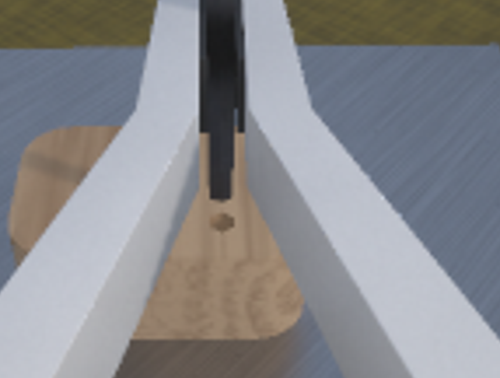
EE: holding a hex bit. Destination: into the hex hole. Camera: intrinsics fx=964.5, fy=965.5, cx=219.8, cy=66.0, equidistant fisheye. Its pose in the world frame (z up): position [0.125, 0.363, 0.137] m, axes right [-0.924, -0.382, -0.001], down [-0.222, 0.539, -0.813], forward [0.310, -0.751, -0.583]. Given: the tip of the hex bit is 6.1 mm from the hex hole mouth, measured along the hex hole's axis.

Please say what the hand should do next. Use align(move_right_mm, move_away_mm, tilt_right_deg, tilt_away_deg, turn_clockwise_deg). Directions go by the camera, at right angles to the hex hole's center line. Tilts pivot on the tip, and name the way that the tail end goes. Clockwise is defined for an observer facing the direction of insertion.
align(0.1, 0.0, 0, 0, 0)
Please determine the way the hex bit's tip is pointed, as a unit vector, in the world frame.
[0.00, 0.00, -1.00]
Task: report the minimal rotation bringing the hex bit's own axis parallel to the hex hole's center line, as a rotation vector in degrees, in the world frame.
[0, 0, 0]
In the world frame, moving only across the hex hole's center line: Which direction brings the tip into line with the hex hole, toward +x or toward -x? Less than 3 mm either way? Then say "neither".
neither
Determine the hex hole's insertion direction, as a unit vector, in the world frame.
[0.00, 0.00, -1.00]
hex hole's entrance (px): (221, 222)
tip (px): (220, 194)
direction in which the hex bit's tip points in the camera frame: [0.00, 0.81, 0.58]
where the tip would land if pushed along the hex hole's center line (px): (220, 222)
